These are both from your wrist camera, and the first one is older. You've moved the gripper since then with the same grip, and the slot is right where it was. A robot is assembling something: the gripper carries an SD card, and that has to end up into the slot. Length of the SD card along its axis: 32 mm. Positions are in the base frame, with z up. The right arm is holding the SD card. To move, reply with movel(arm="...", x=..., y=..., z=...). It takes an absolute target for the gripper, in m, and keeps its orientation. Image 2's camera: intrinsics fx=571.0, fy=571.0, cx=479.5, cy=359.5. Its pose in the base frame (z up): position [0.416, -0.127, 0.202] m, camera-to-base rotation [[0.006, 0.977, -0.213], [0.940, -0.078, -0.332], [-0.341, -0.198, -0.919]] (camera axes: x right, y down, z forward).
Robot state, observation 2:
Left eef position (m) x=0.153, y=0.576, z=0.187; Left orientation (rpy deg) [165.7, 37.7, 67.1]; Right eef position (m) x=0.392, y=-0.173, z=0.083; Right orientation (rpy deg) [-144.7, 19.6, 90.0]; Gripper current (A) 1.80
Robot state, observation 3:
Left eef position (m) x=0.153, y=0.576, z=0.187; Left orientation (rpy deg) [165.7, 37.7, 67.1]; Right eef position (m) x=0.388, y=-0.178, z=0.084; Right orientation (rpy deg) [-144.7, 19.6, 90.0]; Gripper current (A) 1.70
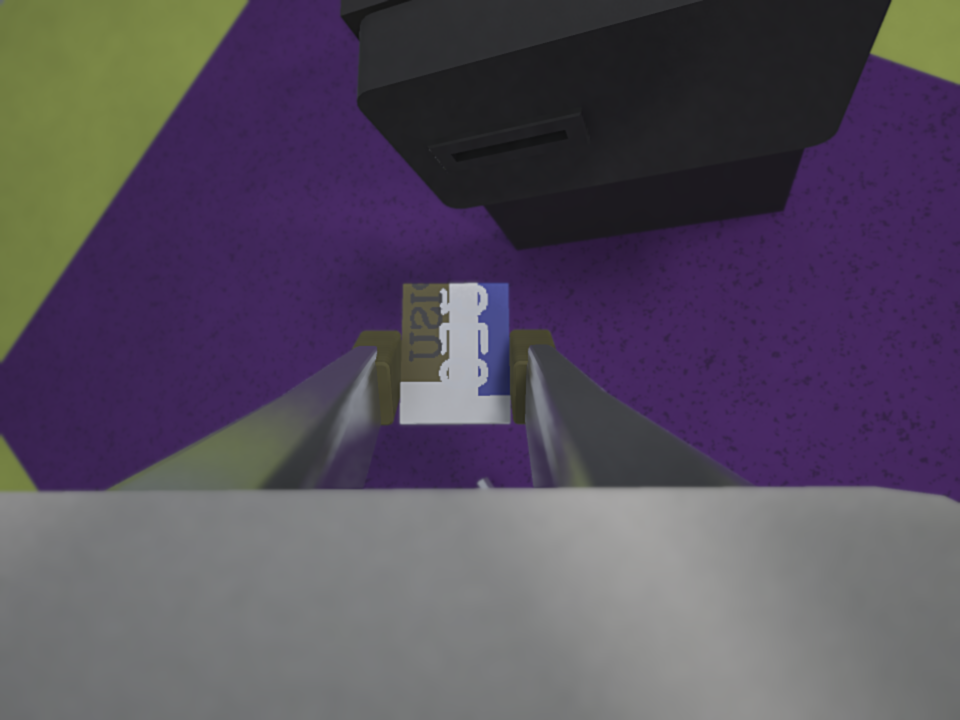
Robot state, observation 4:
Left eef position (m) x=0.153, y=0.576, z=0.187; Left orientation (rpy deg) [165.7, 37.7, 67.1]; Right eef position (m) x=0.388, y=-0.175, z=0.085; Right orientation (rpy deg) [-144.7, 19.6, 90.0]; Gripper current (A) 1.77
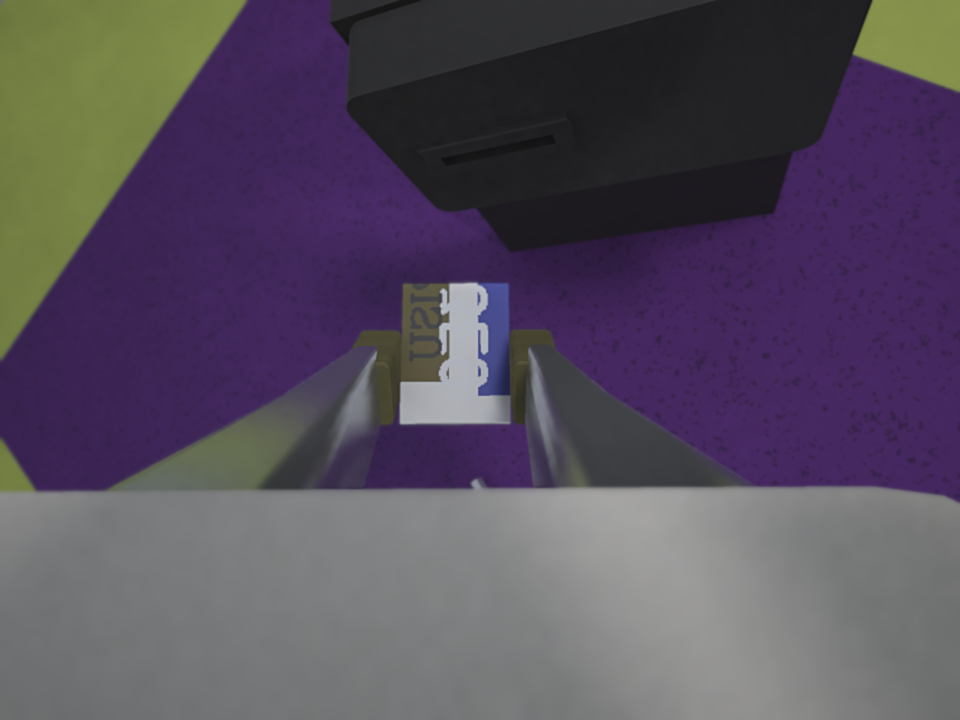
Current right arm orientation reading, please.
[-144.7, 19.6, 90.0]
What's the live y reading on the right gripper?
-0.175
